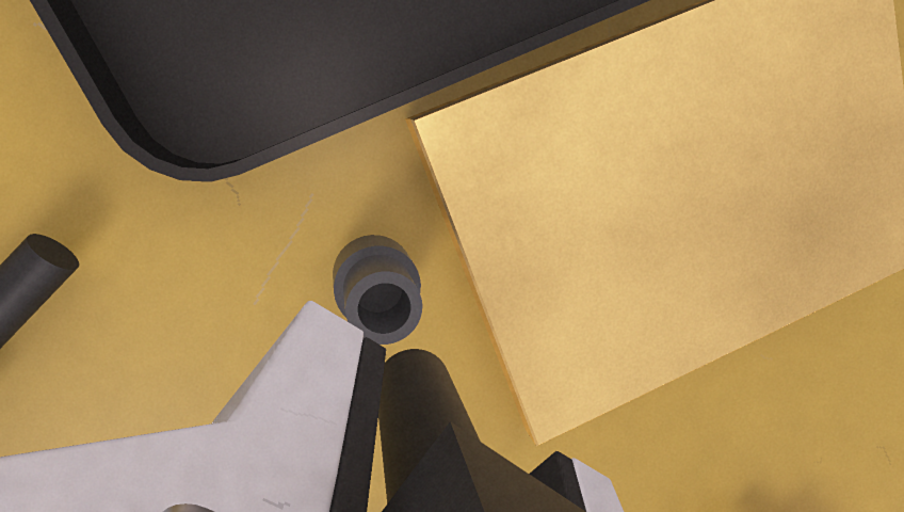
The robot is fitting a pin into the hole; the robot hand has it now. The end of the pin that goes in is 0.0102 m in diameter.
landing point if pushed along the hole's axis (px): [385, 304]
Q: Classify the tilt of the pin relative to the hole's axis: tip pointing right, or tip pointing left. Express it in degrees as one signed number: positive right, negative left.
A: 1
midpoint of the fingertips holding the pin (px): [422, 451]
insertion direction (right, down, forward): [-0.22, -0.23, 0.95]
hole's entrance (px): [384, 308]
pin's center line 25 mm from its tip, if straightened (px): [452, 501]
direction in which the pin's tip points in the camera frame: [-0.17, -0.15, 0.97]
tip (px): [413, 384]
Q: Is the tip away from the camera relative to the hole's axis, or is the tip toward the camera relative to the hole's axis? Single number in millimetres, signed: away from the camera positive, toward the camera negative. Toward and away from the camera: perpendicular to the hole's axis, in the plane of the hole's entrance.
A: -0.7
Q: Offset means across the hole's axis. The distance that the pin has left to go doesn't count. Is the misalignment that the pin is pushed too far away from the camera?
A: No
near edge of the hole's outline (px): [376, 284]
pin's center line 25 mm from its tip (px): [440, 483]
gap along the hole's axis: 35.3 mm
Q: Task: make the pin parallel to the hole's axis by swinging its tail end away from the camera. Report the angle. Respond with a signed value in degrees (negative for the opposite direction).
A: 5
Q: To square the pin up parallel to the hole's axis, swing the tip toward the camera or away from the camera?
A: toward
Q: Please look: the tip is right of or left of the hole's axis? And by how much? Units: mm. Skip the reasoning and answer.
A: right, 0.5 mm
